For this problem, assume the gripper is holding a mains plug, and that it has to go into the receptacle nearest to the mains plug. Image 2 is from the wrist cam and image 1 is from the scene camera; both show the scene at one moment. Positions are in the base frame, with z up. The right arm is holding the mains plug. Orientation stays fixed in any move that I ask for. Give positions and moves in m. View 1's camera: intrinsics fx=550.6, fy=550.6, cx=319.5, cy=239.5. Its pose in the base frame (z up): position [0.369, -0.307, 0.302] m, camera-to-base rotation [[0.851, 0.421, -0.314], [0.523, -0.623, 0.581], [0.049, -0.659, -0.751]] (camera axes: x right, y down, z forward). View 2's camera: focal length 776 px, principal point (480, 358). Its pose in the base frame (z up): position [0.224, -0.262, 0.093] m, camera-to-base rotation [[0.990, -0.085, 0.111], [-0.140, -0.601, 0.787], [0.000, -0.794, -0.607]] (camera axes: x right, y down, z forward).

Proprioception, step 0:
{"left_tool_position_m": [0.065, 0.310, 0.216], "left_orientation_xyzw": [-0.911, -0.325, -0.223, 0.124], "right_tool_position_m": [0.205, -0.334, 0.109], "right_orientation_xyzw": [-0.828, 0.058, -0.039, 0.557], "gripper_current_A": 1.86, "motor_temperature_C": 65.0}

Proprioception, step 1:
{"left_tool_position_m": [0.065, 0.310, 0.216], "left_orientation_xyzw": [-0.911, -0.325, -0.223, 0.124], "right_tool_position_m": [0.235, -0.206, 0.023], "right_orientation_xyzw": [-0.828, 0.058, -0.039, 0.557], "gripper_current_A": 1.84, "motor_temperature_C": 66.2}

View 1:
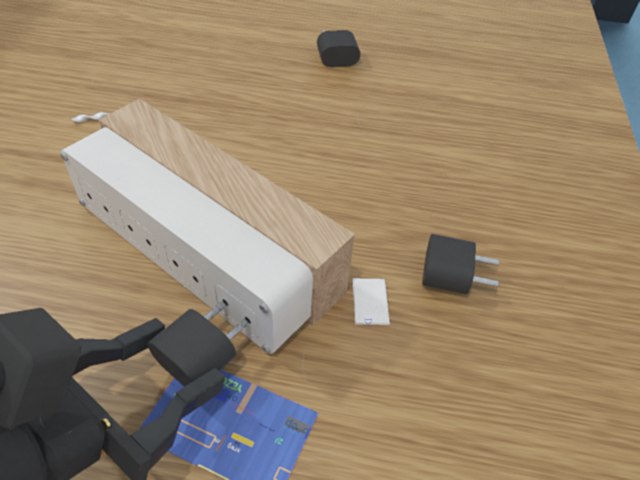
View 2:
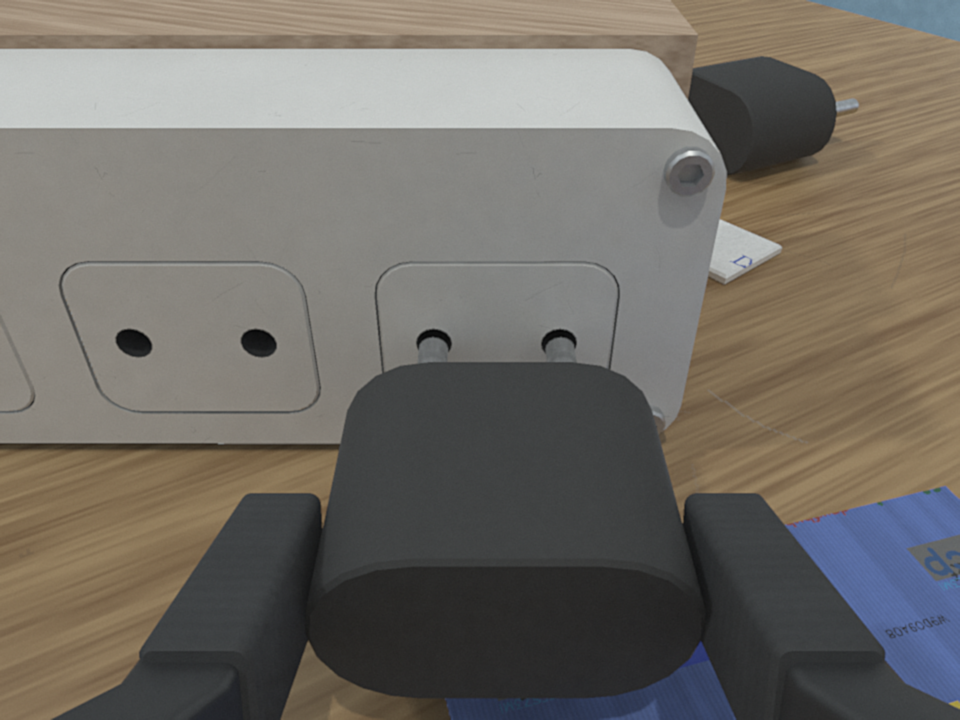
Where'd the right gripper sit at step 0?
[0.205, -0.334, 0.109]

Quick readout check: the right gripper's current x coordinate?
0.235 m

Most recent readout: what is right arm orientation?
[-0.828, 0.058, -0.039, 0.557]

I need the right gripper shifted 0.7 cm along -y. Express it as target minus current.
[0.000, -0.007, 0.000]
